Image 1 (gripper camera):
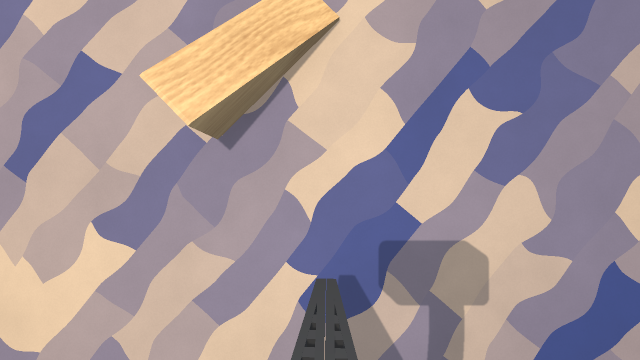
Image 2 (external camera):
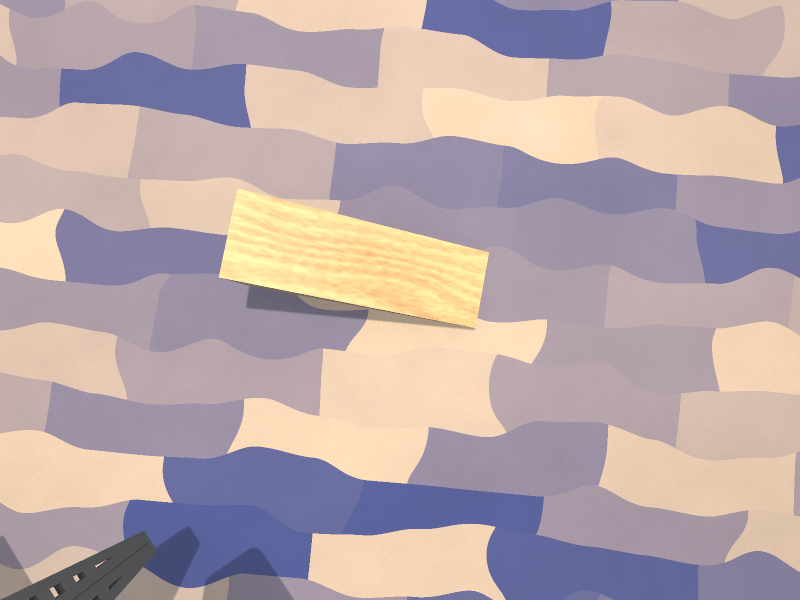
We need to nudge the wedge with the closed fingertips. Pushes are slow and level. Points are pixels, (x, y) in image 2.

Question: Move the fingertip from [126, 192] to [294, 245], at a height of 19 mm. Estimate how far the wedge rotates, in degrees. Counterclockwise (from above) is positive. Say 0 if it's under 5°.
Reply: 0
